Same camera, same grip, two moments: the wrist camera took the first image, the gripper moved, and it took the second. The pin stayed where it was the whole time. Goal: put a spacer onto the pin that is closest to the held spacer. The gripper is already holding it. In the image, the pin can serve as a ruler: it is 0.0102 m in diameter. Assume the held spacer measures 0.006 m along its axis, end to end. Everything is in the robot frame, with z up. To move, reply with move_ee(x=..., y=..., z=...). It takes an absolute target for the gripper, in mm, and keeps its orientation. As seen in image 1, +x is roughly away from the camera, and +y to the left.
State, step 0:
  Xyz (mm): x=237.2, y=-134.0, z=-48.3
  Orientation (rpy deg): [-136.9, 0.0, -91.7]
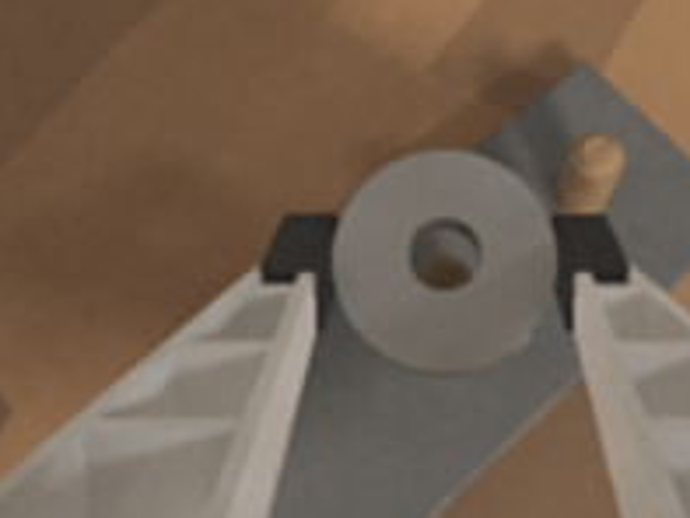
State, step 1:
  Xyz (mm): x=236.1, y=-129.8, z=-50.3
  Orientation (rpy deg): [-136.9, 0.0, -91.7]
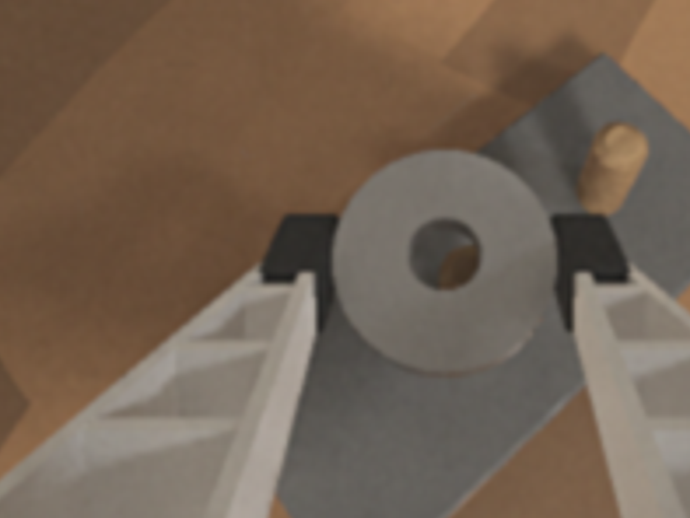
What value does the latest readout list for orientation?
[-136.9, 0.0, -91.7]

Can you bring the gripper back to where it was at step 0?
move_ee(x=237.2, y=-134.0, z=-48.3)
